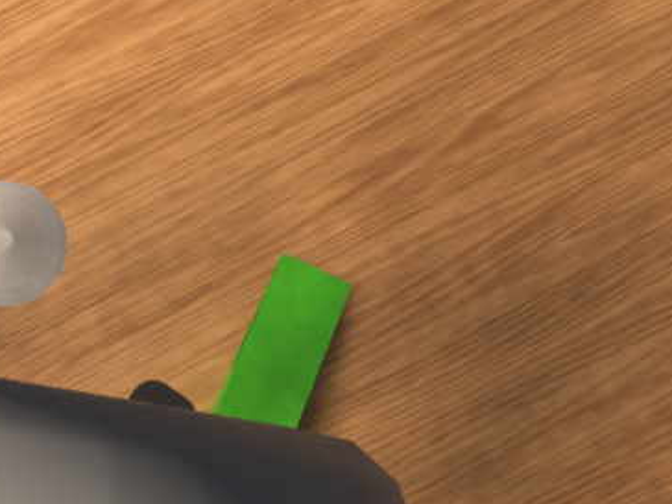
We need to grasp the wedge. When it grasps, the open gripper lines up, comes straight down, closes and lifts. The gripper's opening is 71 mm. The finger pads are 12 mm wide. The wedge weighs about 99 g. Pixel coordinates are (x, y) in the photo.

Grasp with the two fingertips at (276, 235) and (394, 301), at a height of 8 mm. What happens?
The fingers miss it, and close on air.
